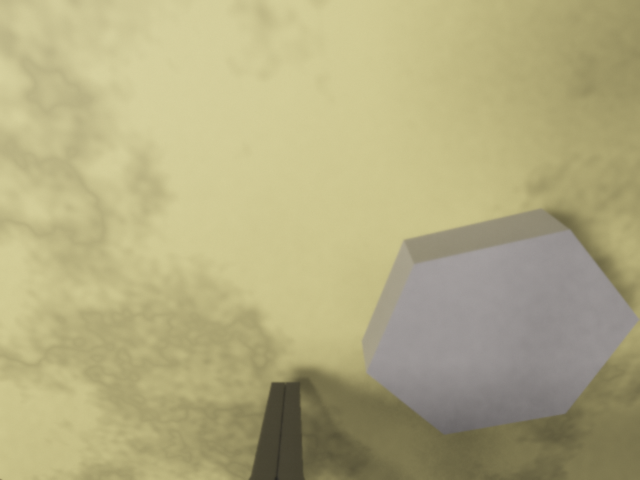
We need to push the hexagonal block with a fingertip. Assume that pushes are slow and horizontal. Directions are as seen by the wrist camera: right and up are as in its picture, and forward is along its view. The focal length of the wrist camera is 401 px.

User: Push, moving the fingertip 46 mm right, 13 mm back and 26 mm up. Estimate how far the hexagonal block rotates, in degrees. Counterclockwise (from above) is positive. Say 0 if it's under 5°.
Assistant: -17
